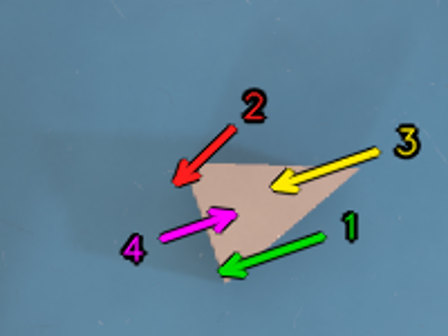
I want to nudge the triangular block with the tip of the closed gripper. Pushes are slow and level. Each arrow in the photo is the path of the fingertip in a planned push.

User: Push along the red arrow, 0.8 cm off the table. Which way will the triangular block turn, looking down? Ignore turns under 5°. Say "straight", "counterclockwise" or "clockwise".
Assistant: counterclockwise
